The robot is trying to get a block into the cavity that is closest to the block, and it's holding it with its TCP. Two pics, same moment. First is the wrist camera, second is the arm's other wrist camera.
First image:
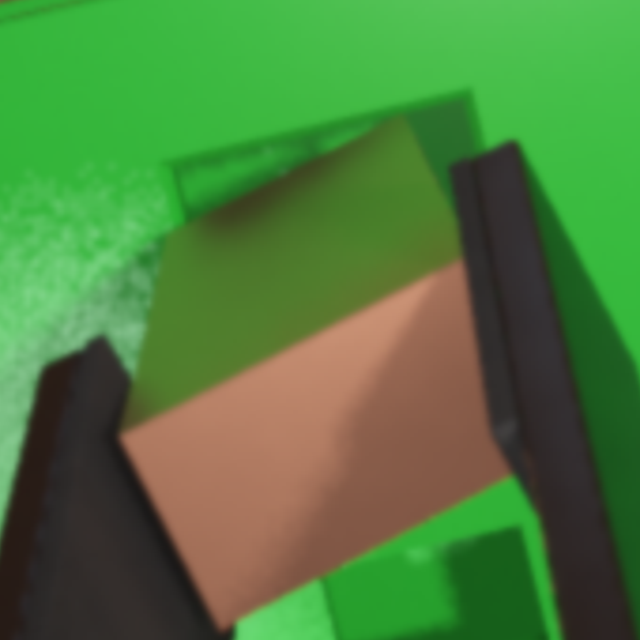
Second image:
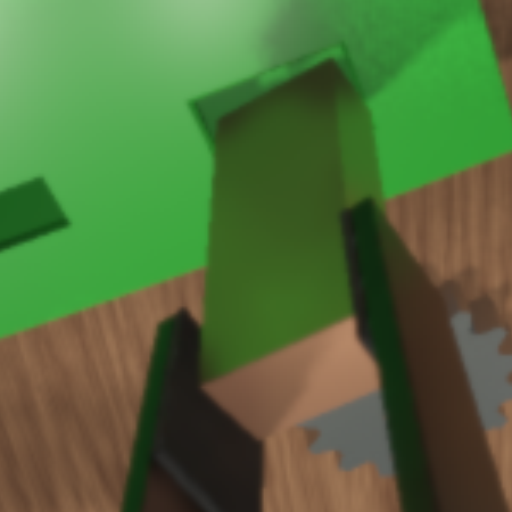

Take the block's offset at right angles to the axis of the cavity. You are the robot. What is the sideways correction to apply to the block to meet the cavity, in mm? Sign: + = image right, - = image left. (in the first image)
+1.7 mm
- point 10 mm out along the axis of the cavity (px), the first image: [330, 254]
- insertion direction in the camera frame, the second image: [-0.19, -0.45, 0.87]
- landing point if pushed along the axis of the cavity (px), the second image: [292, 110]

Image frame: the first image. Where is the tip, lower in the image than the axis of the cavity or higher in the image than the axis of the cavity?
lower
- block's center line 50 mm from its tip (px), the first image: [339, 389]
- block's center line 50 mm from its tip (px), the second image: [301, 318]
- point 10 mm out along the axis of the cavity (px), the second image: [290, 145]
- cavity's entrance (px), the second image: [283, 115]

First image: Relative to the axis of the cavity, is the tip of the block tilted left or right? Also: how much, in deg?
left, 6°
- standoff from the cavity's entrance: 1.5 mm
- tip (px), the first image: [318, 238]
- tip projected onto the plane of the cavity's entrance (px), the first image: [320, 233]

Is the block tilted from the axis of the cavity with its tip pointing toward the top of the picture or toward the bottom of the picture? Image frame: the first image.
down
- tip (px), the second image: [293, 114]
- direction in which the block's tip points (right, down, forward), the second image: [-0.08, -0.51, 0.86]

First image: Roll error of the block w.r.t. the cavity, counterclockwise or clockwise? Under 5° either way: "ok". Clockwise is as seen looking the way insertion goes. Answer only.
counterclockwise
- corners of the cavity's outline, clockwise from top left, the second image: [193, 103], [340, 47], [371, 126], [229, 179]
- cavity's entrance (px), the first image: [339, 226]
